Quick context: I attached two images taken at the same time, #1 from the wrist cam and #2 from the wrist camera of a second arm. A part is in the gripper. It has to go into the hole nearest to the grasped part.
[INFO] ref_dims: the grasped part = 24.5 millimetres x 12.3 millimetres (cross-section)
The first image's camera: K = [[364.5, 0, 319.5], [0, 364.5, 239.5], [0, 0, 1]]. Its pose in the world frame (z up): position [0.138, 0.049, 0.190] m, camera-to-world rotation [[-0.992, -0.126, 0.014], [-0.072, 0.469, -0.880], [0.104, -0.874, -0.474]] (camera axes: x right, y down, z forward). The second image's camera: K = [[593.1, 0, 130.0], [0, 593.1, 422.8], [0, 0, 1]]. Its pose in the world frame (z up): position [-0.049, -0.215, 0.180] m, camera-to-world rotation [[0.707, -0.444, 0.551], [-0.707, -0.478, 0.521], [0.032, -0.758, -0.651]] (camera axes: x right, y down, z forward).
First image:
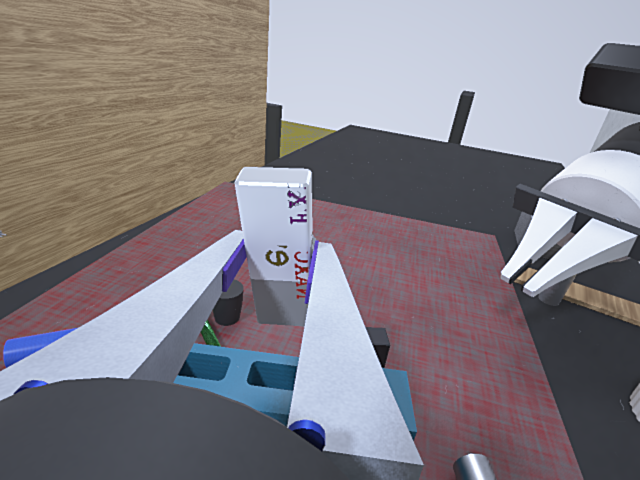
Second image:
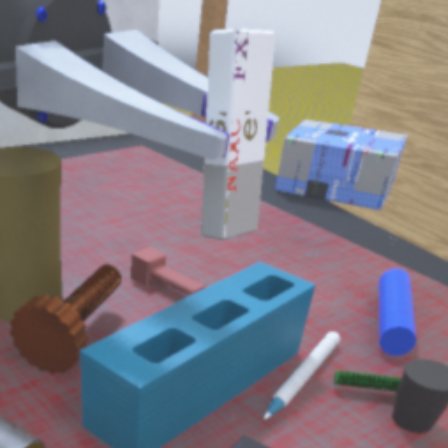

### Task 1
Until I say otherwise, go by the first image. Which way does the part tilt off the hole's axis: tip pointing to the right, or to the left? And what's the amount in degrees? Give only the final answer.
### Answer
6° right
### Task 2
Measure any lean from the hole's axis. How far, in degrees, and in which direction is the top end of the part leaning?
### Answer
6° to the left
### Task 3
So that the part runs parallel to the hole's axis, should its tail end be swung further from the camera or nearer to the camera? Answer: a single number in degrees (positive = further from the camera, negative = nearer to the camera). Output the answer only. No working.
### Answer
8
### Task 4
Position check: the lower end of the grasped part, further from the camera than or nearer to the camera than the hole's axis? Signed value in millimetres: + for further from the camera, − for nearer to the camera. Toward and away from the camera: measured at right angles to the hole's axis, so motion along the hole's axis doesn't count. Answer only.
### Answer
-0.2
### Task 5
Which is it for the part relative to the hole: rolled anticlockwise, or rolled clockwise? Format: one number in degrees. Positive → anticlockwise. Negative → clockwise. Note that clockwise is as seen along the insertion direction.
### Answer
0
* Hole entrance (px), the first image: [276, 375]
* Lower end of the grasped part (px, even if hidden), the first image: [286, 315]
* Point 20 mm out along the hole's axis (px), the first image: [278, 346]
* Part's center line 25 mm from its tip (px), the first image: [282, 274]
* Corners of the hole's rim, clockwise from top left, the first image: [252, 360], [305, 367], [301, 392], [245, 384]
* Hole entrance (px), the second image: [220, 314]
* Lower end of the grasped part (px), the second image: [229, 233]
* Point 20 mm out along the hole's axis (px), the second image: [226, 273]
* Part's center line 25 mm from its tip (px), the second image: [233, 168]
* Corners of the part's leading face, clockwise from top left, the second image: [201, 236], [235, 226], [256, 230], [223, 240]
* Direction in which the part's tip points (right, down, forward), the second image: [0.01, 0.86, 0.50]
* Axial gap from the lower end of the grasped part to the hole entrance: 39.2 mm
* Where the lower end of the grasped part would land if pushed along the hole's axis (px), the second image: [217, 316]
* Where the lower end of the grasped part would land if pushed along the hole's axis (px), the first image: [281, 376]
